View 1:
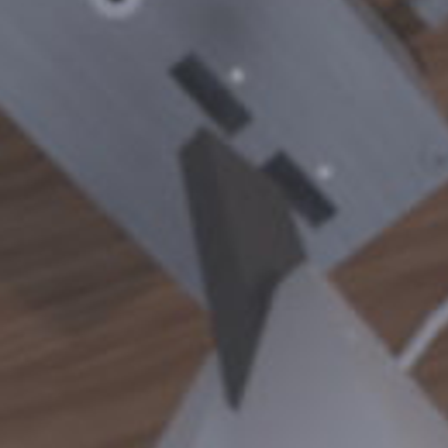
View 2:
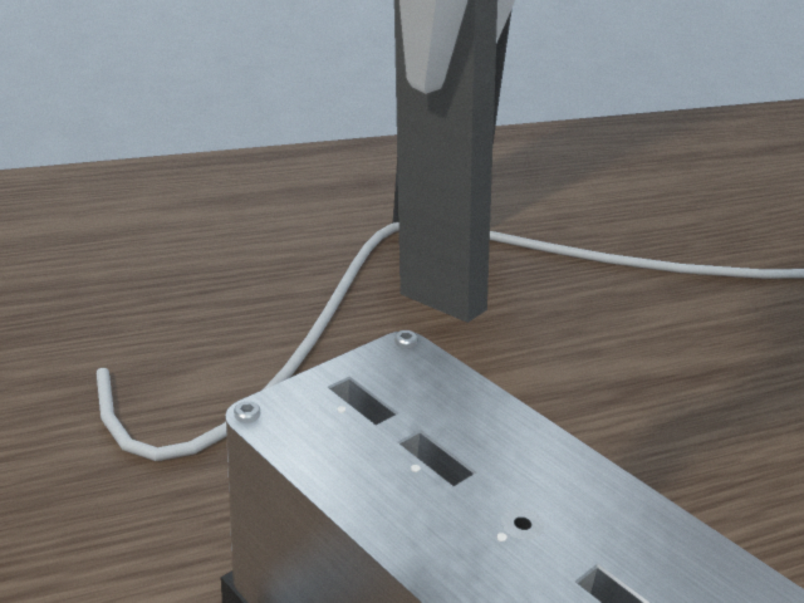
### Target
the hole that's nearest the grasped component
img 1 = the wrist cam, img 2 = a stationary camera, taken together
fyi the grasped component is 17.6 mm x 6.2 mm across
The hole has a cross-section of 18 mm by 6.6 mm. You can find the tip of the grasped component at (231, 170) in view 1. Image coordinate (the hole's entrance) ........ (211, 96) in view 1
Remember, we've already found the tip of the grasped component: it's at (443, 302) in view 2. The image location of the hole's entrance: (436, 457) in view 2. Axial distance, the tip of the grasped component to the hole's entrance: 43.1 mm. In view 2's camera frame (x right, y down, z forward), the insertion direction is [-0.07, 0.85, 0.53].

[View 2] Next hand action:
Swing the grasped component's back end 5° right, pivoting on its tip. Twist it 6° clockwise, as seen from its back end. Shift the grasped component 2 mm right and 3 mm farther from the camera. Then push it straight in.
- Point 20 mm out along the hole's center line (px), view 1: (212, 133)
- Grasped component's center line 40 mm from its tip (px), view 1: (266, 293)
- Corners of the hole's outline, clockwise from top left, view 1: (166, 73), (192, 51), (254, 119), (228, 140)
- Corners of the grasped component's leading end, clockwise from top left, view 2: (400, 294), (419, 283), (487, 311), (467, 323)
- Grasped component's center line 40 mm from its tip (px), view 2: (444, 111)
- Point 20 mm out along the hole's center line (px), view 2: (444, 387)
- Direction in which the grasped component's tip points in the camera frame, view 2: [0.02, 0.86, 0.50]
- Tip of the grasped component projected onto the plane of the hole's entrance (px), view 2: (425, 463)
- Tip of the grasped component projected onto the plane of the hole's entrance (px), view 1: (224, 85)
